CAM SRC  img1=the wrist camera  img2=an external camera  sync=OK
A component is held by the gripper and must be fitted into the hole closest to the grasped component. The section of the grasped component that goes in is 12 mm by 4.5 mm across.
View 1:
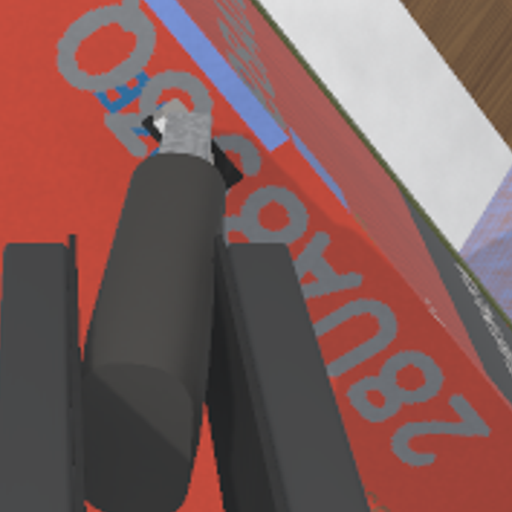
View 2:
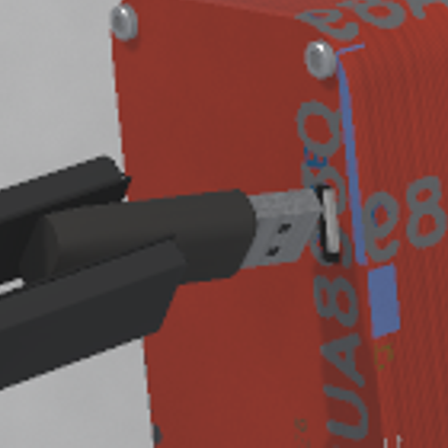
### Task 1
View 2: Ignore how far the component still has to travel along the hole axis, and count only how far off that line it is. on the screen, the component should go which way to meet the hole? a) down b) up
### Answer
a

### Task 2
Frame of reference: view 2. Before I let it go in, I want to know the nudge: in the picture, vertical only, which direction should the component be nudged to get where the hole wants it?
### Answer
Down

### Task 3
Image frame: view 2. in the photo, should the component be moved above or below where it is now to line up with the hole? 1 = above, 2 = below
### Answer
2

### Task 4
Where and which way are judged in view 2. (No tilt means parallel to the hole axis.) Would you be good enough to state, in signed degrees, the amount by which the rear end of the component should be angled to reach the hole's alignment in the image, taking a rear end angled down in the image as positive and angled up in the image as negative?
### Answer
+9°

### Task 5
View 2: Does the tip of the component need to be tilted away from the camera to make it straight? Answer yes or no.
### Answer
yes

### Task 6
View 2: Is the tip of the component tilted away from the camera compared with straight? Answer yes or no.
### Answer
no

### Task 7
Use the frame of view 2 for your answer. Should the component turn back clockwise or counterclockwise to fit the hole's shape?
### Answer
counterclockwise
